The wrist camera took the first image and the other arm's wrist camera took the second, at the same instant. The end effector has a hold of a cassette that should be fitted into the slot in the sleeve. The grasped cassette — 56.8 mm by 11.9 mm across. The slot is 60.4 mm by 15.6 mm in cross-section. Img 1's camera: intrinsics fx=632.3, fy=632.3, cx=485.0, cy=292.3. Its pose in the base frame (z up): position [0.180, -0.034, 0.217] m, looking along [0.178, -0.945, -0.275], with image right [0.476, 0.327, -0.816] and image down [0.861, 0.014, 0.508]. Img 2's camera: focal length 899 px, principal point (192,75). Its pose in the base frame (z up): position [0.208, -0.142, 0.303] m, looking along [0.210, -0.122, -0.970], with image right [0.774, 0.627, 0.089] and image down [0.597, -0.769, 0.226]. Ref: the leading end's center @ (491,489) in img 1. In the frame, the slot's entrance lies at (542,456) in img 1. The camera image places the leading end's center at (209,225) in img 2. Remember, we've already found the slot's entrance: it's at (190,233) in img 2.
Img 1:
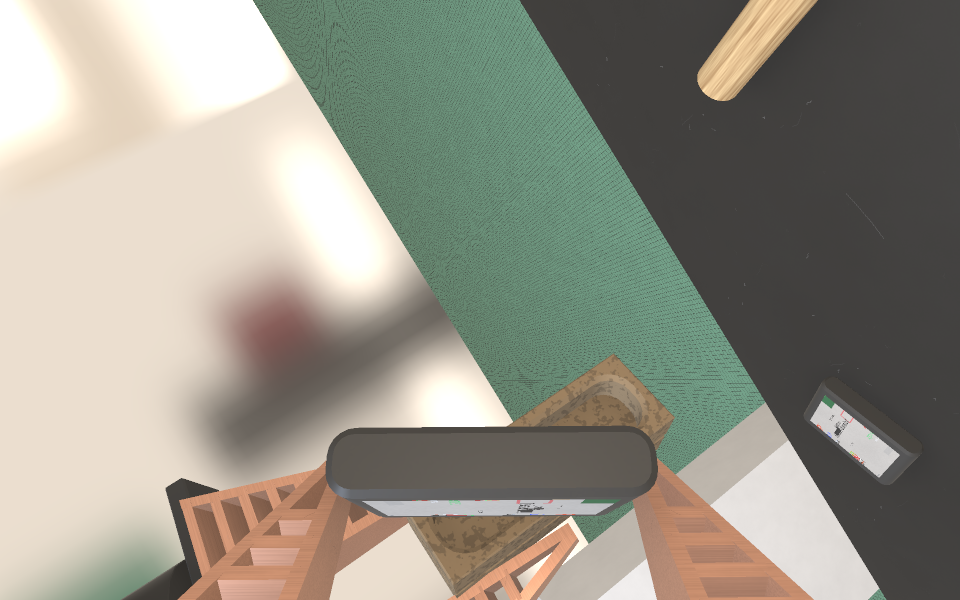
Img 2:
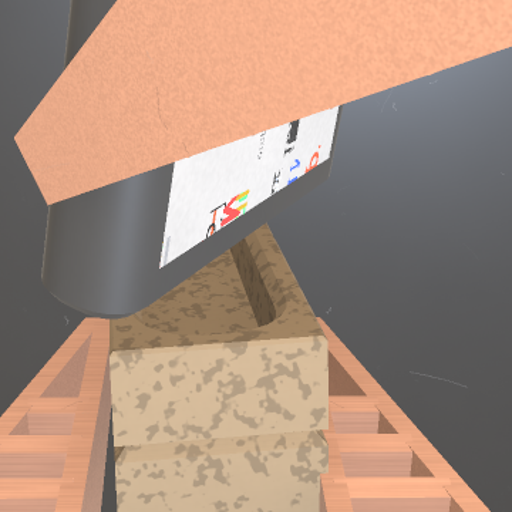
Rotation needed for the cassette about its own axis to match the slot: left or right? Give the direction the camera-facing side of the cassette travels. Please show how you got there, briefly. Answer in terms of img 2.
Across its leading end, its midline runs from (178,213) to (242,237)
Matched to the slot, that would run from (172,221) to (246,228)
So it's rolled about 35° left
Final answer: Right

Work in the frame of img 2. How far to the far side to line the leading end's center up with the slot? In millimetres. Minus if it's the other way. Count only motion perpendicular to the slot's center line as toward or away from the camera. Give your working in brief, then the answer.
Img 2: leading end at (209,225), slot at (190,233)
Img 1: leading end at (491,489), slot at (542,456)
Let g be the gap along the axis, d the offset away from img 2's camera, and s the offset to the right in img 2
s ≈ 2.6 mm
In img 2 it looks 0.9 mm out along the axis: 0.94 g + 0.34 d = 0.9
In img 1 it looks -10.1 mm across the axis (right is positive): 0.75 d + 0.67 s = -10.1
Solving: g = 6.7 mm, d = -15.8 mm
Final answer: 15.8

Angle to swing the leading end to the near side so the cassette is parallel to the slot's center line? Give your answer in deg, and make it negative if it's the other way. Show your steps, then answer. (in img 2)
If it were straight, the cassette would be seen about 70° from end-on
It's seen about 65° from end-on
Its back end leans 70 - 65 = 5° to the near side, so its leading end points to the far side
Final answer: 5

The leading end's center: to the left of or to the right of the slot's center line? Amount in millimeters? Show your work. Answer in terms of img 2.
Leading end at (209,225), slot at (190,233)
Gap along the axis ≈ 6.8 mm
Pushed straight in, it lands at (211,277)
Its miss has a component of 19.4 px right
Scale that way ≈ 7.51 px/mm
Offset = 19.4 / 7.51 = 2.6 mm
Final answer: Right, 2.6 mm

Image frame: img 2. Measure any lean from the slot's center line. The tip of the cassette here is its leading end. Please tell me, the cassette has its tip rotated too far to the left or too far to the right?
Too far to the left.

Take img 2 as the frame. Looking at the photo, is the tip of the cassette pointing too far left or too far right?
It's pointing too far left.
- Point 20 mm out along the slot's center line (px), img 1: (547,423)
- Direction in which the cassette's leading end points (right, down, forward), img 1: [0.01, 0.41, 0.91]
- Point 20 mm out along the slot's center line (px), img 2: (185,95)
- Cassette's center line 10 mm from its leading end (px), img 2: (221,149)
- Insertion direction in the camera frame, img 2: [0.03, 0.98, 0.18]
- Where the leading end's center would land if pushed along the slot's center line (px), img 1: (491,498)

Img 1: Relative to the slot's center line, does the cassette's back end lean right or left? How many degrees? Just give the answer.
Right, 1°

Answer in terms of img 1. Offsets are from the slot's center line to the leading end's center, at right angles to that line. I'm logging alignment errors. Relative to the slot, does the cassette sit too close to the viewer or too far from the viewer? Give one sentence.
It sits too close to the viewer.

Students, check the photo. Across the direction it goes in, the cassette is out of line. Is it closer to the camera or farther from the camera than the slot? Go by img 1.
Closer

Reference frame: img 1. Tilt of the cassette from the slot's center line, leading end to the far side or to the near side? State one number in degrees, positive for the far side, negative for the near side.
11

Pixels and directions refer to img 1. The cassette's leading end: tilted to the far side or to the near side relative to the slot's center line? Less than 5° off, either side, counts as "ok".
Far side
